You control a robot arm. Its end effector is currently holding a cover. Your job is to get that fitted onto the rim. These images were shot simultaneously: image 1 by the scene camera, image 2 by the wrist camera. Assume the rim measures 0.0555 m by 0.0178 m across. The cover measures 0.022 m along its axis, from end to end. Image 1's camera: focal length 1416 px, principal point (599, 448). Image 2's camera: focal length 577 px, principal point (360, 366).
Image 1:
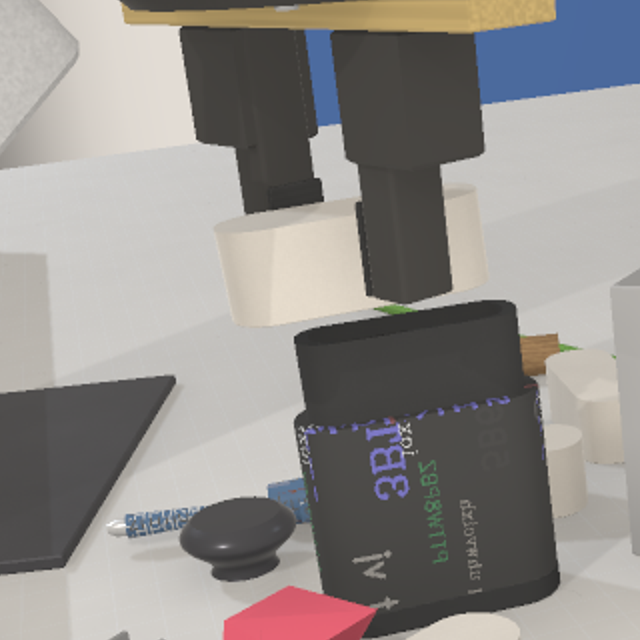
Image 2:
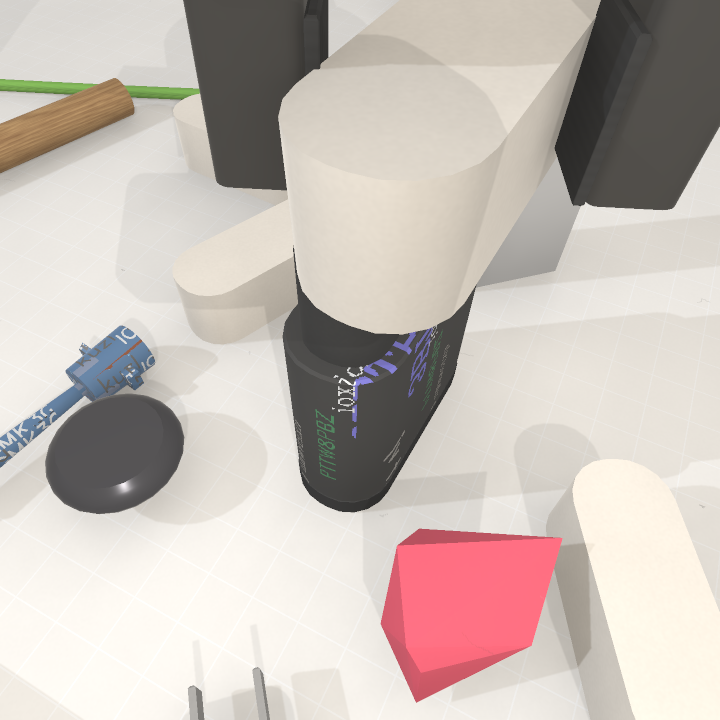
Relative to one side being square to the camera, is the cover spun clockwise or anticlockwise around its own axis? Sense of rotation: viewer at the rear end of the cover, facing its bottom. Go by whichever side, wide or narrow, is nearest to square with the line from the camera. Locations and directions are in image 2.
clockwise
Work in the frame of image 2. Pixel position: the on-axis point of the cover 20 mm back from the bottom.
(468, 49)
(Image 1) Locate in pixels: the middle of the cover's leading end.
(363, 298)
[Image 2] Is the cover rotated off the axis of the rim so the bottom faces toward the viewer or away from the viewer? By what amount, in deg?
away, 1°
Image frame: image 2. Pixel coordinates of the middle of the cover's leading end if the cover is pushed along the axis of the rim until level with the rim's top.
(438, 244)
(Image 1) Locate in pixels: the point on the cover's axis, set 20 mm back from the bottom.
(348, 214)
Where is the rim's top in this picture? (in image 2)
(403, 184)
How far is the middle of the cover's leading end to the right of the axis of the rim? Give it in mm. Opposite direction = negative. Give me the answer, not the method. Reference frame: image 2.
7.2
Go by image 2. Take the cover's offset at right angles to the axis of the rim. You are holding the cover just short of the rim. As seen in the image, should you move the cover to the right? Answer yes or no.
No
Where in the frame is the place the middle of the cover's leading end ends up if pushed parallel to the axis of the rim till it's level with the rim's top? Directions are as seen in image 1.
(369, 341)
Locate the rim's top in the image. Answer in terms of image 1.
(406, 321)
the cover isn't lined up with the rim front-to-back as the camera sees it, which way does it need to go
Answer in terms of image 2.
back, away from the camera
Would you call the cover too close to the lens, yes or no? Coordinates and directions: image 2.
Yes
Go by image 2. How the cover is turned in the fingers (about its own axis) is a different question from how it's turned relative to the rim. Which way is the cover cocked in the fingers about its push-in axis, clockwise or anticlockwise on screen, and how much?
clockwise, 28°
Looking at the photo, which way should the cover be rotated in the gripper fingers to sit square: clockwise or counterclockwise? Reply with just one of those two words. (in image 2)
counterclockwise
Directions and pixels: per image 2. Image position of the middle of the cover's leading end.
(447, 188)
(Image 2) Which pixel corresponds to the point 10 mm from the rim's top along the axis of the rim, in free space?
(408, 133)
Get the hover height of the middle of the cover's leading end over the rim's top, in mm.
10.6 mm
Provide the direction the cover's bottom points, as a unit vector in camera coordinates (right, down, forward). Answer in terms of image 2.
[0.00, 0.59, 0.81]
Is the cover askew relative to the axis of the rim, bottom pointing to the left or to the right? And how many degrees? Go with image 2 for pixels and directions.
right, 1°
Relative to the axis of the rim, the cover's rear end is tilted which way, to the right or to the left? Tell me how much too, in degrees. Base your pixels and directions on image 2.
left, 1°
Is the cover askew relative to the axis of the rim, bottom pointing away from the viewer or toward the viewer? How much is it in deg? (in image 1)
0°
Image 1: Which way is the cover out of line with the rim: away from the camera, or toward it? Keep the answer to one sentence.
It is out of line toward the camera.
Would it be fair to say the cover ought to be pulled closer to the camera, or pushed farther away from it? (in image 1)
pushed
